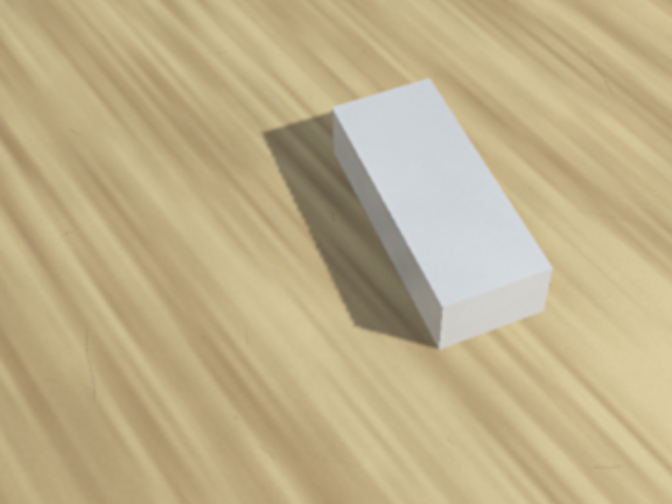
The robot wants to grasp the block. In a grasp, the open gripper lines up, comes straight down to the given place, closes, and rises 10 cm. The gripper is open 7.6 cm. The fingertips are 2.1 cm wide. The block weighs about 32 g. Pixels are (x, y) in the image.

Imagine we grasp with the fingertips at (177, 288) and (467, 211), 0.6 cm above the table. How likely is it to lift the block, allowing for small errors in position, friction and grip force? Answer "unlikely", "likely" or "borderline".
unlikely
